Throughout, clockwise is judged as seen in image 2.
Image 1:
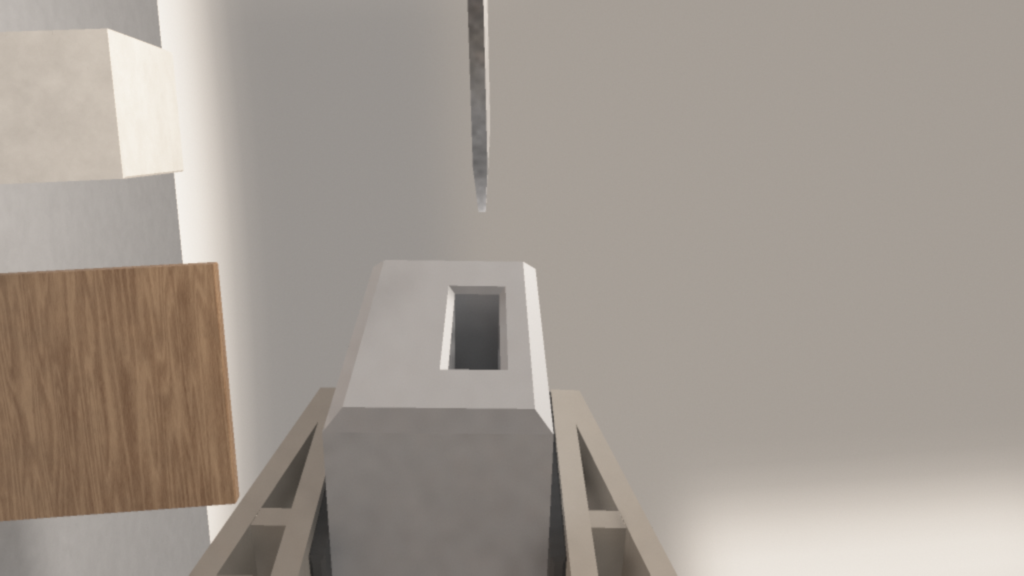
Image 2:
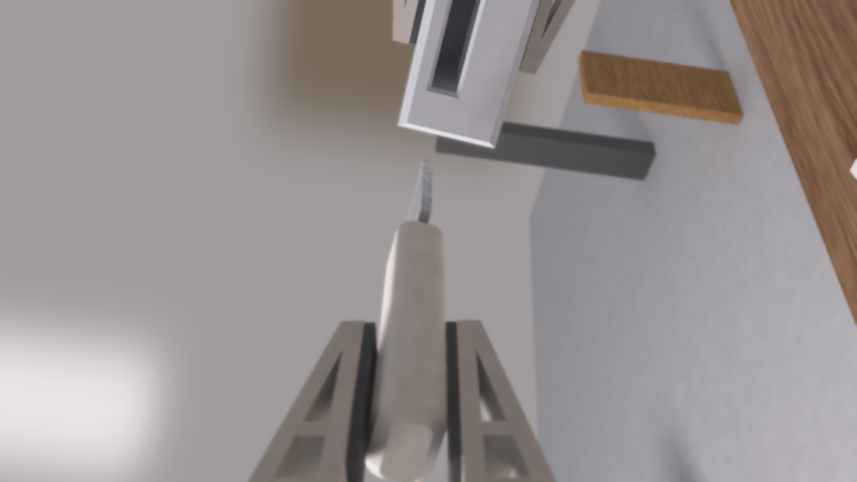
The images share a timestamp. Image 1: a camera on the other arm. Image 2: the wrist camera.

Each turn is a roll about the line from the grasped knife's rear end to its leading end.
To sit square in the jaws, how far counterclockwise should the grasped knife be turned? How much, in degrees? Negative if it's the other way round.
15
